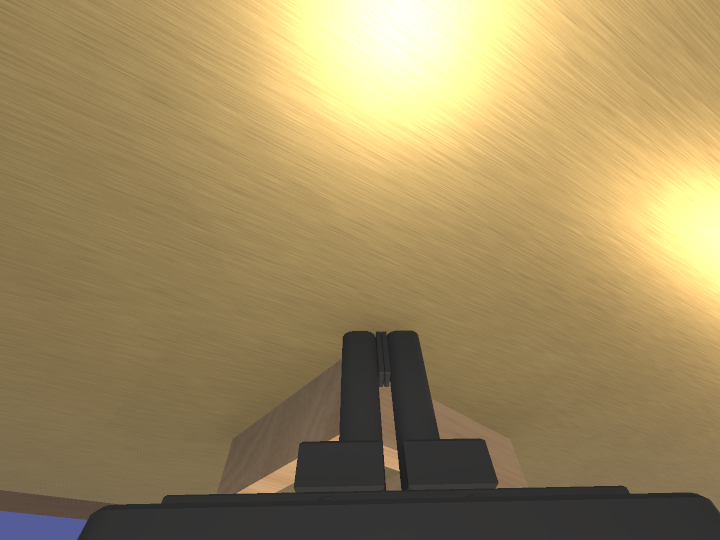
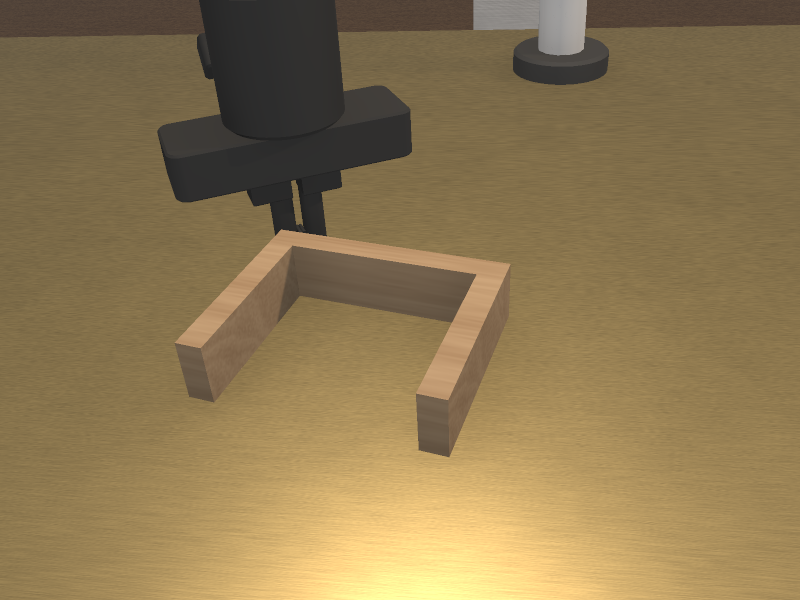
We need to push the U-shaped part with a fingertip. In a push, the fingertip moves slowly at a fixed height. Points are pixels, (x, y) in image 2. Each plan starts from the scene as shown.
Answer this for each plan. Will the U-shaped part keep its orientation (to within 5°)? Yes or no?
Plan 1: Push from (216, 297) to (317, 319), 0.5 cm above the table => Yes
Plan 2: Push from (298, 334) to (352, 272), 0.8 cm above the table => No
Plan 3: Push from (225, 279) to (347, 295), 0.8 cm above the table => No
